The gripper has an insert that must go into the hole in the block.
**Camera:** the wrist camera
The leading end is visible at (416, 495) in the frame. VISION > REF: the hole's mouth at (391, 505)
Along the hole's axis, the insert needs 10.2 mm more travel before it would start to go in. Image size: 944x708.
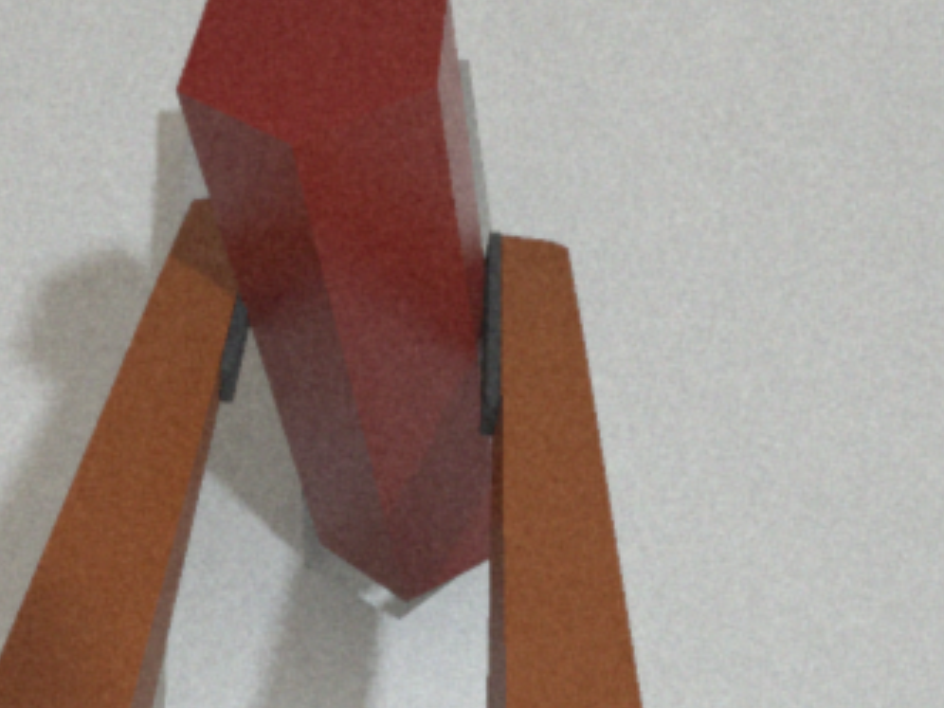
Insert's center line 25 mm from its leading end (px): (387, 362)
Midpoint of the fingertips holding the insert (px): (378, 232)
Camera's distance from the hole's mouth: 16.2 cm
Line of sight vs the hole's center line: 17°
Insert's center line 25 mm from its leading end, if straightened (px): (443, 417)
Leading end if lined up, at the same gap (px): (400, 478)
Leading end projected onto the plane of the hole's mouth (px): (407, 522)
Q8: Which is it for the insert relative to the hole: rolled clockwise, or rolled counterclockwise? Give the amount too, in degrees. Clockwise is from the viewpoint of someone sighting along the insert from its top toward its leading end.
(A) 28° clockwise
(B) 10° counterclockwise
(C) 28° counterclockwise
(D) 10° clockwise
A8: D
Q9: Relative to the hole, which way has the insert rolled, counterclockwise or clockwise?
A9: Clockwise
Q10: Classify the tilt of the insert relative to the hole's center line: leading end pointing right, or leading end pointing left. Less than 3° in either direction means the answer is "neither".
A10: Right
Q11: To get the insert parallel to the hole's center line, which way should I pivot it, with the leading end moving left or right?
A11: Left
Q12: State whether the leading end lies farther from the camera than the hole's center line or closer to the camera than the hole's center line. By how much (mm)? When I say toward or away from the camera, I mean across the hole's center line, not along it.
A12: 1.1 mm closer
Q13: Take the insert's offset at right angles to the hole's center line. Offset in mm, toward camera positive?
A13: 1.1 mm
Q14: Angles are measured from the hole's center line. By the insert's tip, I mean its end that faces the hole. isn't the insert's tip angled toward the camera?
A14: yes
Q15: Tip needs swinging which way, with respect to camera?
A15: Away from the camera.
